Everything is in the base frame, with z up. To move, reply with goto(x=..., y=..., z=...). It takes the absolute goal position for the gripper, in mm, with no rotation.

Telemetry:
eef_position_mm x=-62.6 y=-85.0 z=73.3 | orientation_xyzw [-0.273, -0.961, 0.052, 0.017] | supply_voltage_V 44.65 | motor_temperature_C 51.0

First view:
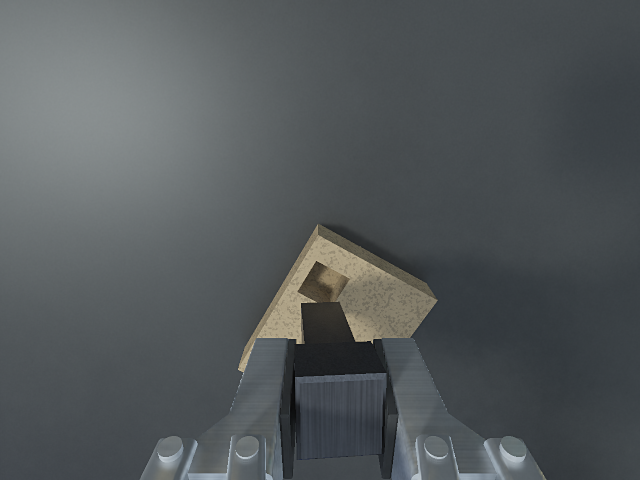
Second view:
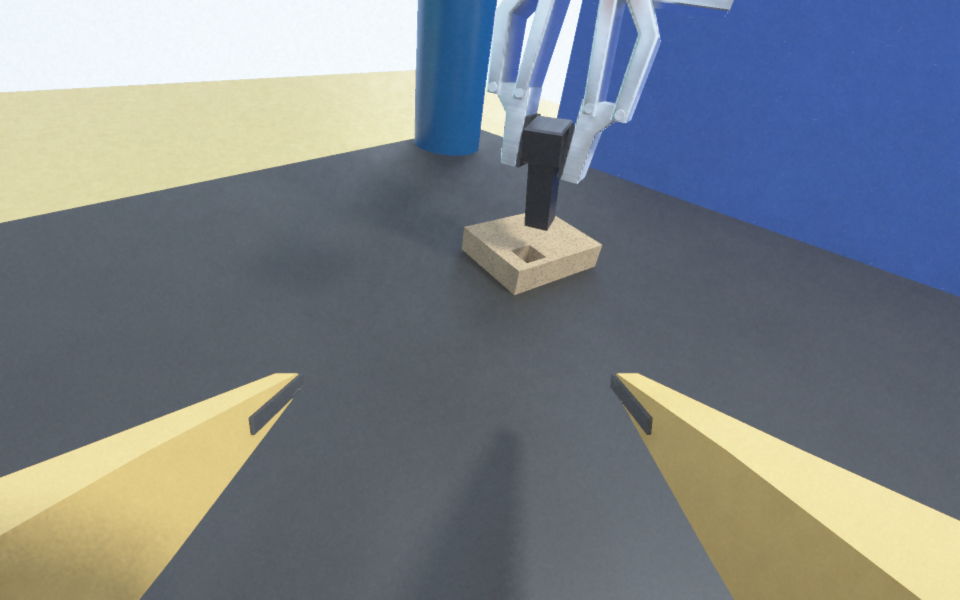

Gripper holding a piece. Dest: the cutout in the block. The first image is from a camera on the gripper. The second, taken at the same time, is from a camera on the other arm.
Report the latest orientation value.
[-0.273, -0.961, 0.052, 0.017]
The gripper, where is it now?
x=-62.6 y=-85.0 z=73.3
